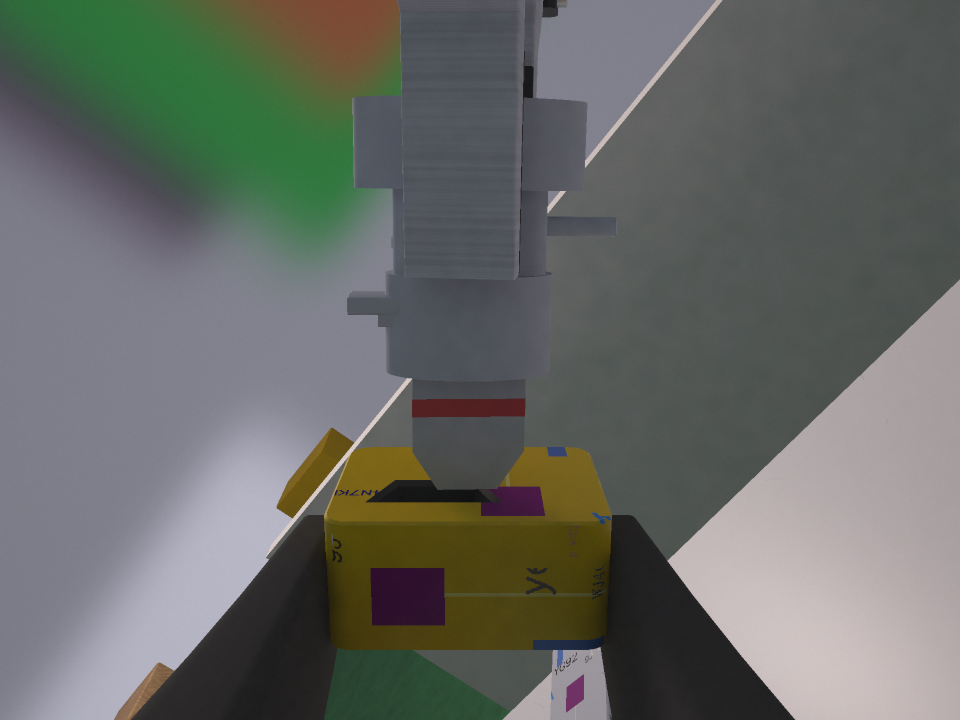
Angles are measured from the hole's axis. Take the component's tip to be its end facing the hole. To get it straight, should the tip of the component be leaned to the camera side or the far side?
Lean it 2° to the far side.
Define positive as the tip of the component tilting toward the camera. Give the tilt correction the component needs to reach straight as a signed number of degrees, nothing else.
-2
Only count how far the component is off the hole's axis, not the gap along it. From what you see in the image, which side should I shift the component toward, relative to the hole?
The left
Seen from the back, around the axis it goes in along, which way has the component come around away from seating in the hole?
Counterclockwise
